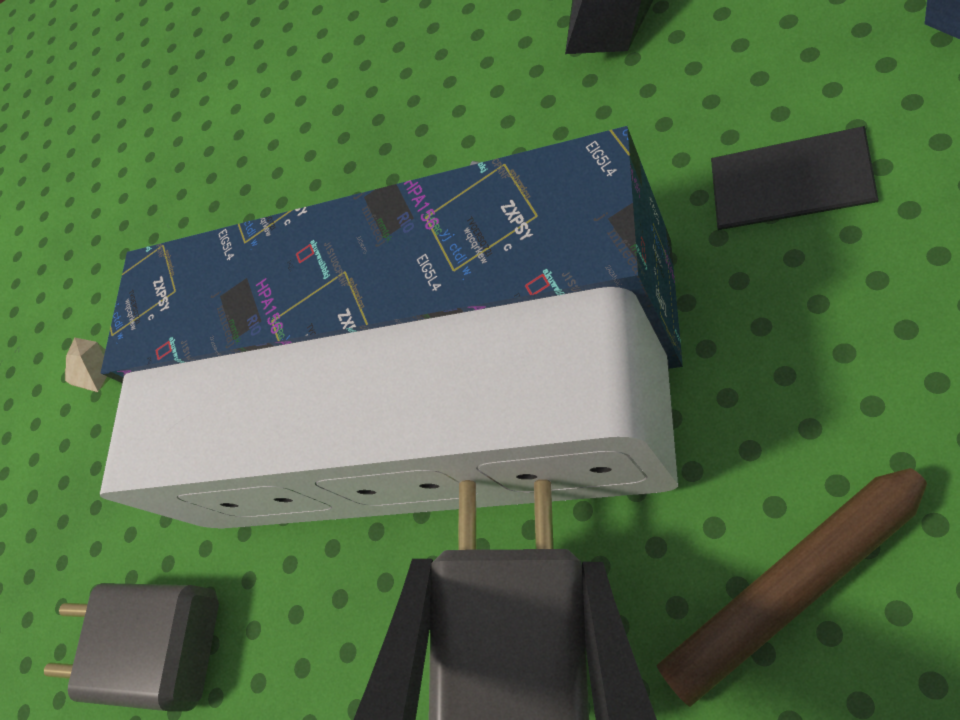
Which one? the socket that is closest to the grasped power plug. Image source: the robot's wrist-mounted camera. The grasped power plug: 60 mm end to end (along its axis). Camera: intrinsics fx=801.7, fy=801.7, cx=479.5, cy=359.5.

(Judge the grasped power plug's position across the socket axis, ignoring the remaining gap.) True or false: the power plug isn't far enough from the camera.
False
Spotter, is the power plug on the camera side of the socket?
No
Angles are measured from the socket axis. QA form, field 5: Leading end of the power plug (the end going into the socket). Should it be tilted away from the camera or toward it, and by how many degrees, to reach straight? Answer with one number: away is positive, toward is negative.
2°
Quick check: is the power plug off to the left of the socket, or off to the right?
It's off to the left.
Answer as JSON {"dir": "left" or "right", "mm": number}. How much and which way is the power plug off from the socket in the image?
{"dir": "left", "mm": 14.5}
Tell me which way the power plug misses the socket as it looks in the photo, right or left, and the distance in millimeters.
Left, 14.5 millimeters
